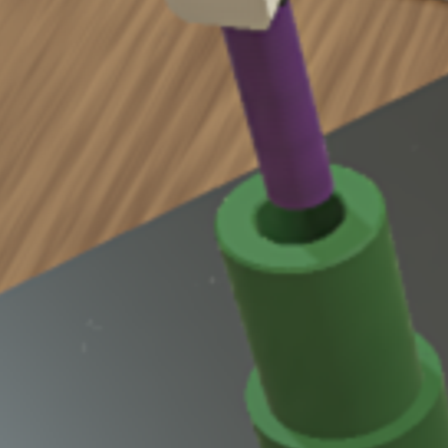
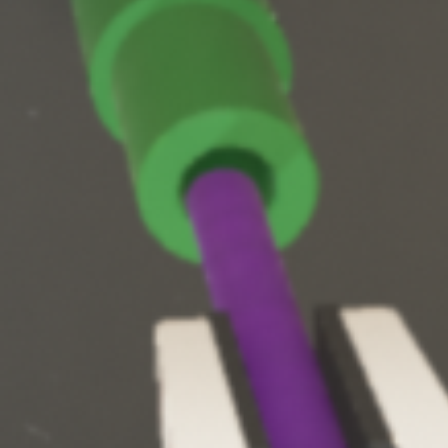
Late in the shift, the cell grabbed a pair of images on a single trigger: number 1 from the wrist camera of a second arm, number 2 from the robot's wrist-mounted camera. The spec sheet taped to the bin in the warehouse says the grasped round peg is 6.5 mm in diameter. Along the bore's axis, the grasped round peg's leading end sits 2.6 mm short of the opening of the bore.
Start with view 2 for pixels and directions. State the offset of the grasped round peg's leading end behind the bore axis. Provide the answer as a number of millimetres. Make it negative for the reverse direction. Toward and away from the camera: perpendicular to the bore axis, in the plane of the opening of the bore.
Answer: -1
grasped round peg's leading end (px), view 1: [300, 187]
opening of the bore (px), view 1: [299, 213]
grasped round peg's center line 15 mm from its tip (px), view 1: [267, 58]
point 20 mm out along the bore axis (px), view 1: [253, 42]
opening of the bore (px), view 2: [228, 190]
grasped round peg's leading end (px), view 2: [223, 201]
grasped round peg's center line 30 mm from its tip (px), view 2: [286, 406]
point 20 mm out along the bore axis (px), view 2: [269, 315]
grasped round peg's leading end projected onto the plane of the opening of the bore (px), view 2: [218, 187]
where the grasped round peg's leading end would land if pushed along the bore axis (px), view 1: [305, 208]
